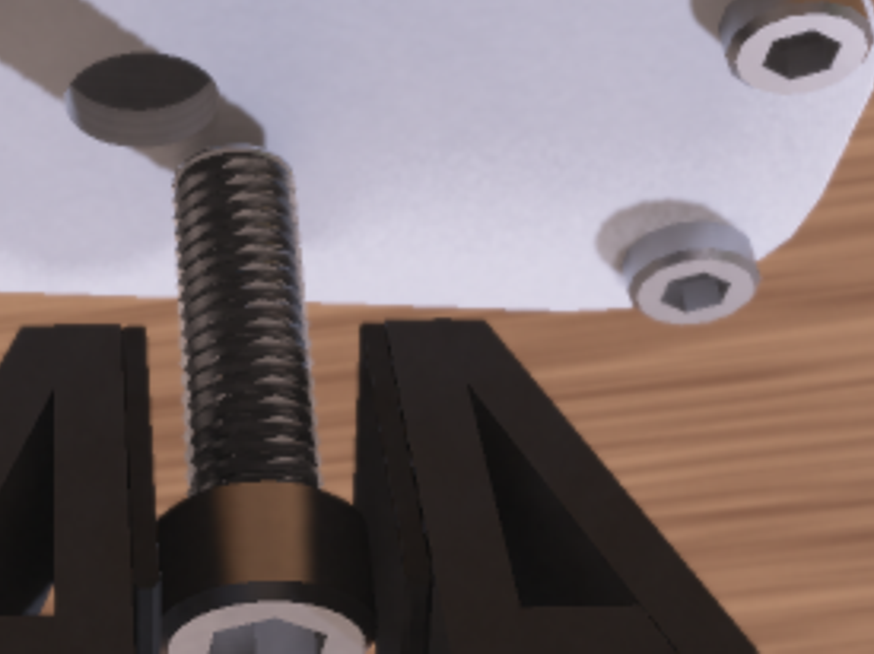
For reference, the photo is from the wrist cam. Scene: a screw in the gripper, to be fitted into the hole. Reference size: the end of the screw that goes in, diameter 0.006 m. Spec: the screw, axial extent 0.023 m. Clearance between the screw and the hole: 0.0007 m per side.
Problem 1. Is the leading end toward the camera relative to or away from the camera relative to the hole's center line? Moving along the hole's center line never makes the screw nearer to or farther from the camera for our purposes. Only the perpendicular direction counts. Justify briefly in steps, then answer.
Leading end at (233, 177), hole at (142, 101)
Gap along the axis ≈ 1.1 mm
Pushed straight in, it lands at (231, 159)
Its miss has a component of 62.7 px away from the camera
Scale that way ≈ 12.69 px/mm
Offset = 62.7 / 12.69 = 4.9 mm
Answer: Away
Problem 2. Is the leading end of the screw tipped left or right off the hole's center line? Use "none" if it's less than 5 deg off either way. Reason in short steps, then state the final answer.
Leading end at (233, 177)
20 mm back along its center line: (260, 569)
If it were straight, that would be at (260, 569)
The difference has a component of 0.1 px right
At about 23.74 px/mm, that's 0.1 / 23.74 = 0.0 mm
Its rear end leans asin(0.0 / 20) = 0° that way
Answer: none
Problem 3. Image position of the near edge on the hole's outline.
(138, 52)
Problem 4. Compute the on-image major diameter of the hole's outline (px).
155 px
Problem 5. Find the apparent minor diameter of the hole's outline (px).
95 px
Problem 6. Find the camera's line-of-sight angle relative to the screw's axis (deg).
54 deg
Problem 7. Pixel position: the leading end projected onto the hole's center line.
(142, 119)
